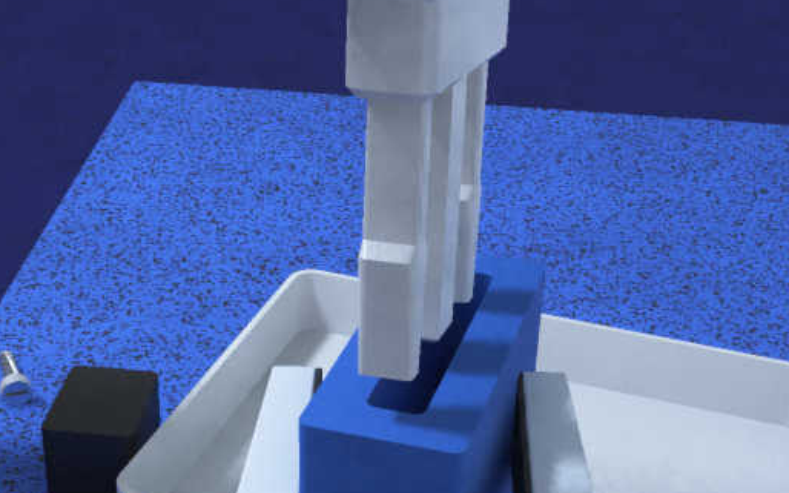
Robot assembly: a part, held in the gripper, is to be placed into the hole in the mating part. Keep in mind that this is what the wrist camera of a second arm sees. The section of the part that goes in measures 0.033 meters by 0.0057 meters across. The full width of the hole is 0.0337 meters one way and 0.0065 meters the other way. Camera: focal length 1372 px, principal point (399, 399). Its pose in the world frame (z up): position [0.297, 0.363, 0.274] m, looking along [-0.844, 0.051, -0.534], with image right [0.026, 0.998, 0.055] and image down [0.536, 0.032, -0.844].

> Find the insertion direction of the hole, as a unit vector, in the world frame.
[0.00, 0.02, -1.00]

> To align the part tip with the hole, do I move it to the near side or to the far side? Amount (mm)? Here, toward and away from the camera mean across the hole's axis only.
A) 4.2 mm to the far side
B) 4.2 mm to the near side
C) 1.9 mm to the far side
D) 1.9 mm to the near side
A

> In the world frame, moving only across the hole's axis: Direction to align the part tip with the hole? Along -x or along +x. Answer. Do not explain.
-x

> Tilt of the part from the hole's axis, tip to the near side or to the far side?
near side

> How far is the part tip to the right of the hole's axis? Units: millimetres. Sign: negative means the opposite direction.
-1.7

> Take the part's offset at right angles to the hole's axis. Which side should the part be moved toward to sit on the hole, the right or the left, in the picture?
right

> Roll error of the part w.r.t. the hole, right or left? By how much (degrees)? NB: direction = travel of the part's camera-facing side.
right, 0.7°

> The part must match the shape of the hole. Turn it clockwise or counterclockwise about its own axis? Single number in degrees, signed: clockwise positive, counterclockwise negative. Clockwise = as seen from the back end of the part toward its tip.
+0.7
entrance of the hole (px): (434, 334)
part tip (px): (419, 331)
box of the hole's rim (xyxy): [363, 267, 494, 416]
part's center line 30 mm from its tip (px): (434, 53)
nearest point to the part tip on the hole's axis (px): (436, 314)
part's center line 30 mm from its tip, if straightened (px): (432, 65)
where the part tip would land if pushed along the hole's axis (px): (418, 352)
